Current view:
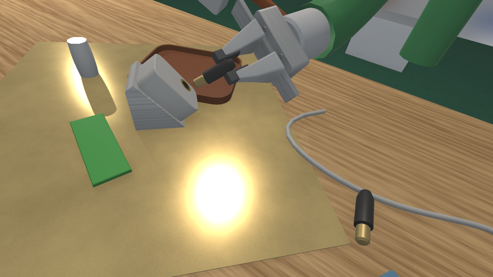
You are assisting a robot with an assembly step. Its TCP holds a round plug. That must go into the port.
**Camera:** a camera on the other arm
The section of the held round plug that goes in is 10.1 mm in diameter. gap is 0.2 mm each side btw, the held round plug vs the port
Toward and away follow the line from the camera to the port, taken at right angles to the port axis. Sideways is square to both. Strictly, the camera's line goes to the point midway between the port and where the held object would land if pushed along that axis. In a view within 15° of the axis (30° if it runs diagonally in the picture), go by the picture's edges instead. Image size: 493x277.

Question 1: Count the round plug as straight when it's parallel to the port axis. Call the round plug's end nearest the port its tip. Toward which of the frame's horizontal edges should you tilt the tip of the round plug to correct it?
Toward the bottom edge

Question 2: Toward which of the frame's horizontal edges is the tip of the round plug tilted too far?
Toward the top edge

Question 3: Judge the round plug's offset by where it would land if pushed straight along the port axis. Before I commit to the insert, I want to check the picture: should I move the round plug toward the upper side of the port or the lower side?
Move it toward the upper side in the picture.

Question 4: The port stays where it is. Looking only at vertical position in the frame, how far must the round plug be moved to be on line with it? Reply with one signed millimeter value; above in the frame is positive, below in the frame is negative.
+5 mm

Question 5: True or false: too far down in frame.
True
